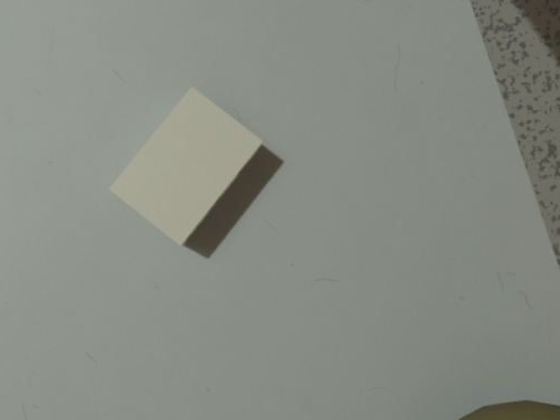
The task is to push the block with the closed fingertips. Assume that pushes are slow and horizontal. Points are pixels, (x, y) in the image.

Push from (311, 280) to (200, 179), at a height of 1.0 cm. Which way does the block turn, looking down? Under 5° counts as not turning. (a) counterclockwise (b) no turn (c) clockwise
b
